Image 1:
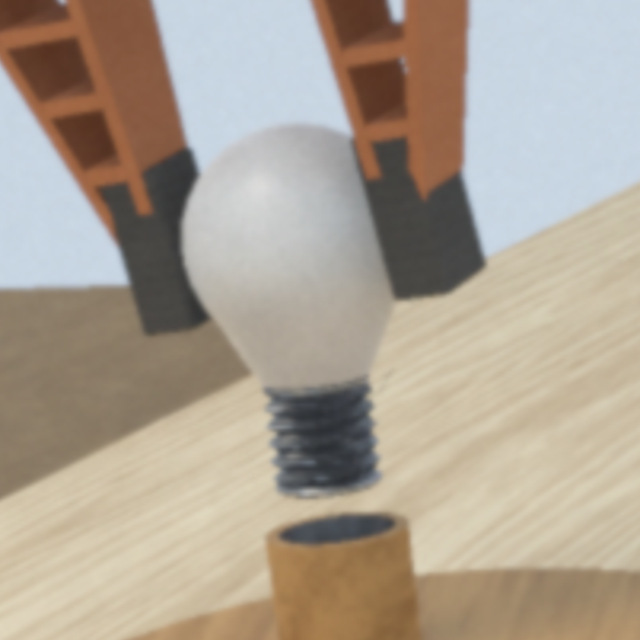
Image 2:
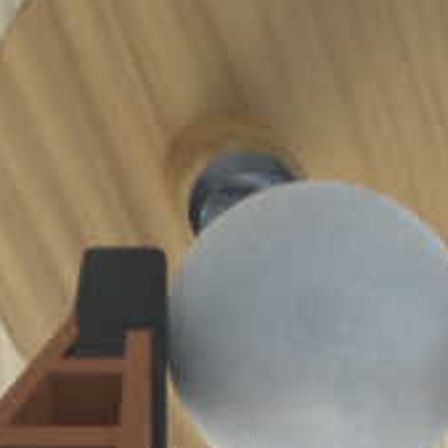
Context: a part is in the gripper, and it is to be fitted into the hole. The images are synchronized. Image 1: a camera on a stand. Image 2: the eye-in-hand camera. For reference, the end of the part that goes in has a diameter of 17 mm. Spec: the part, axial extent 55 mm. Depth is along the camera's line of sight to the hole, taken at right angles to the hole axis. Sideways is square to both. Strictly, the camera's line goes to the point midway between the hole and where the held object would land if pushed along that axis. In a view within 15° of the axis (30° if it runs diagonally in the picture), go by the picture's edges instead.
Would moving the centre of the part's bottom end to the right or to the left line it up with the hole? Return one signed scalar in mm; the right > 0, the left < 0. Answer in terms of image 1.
+0.4

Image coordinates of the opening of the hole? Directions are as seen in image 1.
(337, 529)

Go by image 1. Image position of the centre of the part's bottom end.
(329, 486)

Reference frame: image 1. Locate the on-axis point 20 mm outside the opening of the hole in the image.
(321, 401)

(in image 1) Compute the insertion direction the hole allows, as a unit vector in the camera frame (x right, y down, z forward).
[0.09, 0.95, 0.29]

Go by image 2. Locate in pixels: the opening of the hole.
(244, 207)

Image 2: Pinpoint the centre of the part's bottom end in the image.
(251, 223)

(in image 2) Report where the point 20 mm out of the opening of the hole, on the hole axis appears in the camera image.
(272, 253)

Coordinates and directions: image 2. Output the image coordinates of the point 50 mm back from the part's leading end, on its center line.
(349, 389)

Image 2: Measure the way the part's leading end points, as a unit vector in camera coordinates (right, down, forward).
[-0.11, -0.30, 0.95]

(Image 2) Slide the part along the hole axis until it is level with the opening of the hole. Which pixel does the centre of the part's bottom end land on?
(243, 208)

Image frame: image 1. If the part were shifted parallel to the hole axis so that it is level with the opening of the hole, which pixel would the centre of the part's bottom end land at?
(334, 530)

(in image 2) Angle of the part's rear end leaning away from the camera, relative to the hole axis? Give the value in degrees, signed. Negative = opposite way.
0

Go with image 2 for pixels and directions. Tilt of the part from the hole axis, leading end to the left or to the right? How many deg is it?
0 deg
